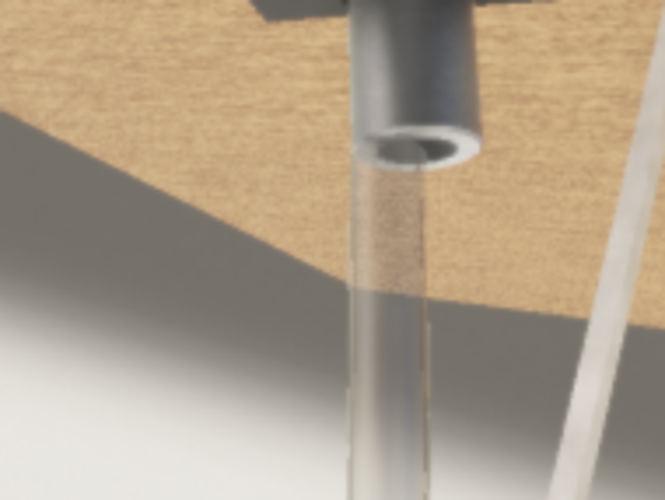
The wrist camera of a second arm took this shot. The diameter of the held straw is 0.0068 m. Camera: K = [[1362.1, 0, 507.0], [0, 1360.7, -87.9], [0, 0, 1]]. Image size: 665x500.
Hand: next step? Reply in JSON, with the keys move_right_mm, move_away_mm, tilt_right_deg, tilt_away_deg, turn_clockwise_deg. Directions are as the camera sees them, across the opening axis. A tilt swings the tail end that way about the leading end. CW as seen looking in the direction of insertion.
{"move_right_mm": 2.8, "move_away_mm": 1.5, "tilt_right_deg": 2, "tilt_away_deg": 3, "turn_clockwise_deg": 0}
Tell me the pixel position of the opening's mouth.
(418, 151)
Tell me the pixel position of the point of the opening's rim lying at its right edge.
(459, 149)
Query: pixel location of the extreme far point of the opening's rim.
(418, 164)
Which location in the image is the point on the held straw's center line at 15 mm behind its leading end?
(388, 316)
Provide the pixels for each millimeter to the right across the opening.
10.8
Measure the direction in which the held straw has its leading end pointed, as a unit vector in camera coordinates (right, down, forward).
[-0.05, -0.85, 0.52]
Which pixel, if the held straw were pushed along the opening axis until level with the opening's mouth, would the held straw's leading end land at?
(387, 148)
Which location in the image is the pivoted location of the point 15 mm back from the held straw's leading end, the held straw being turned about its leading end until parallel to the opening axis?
(393, 318)
